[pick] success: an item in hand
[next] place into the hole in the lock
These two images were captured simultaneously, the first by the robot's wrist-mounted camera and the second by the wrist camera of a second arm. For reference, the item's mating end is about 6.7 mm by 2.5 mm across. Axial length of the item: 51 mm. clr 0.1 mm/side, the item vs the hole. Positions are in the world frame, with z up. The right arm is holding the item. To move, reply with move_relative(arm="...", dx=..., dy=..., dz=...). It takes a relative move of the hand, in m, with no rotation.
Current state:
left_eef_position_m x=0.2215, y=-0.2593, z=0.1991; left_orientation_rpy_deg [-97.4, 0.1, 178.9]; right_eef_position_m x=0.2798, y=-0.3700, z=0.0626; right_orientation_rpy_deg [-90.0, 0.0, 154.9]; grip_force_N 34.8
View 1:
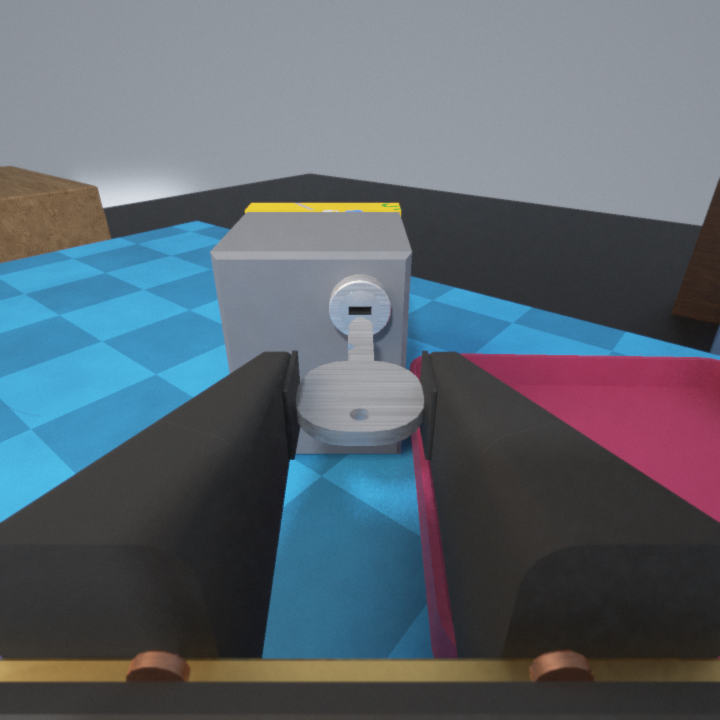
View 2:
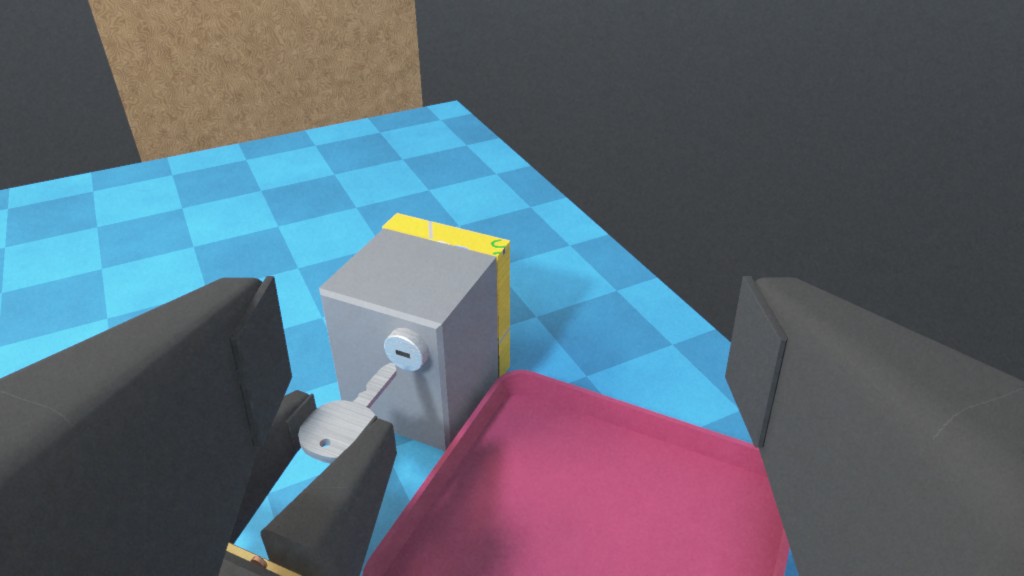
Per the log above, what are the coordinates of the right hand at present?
x=0.2798, y=-0.3700, z=0.0626
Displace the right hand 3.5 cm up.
move_relative(arm="right", dx=0.0000, dy=0.0000, dz=0.0350)
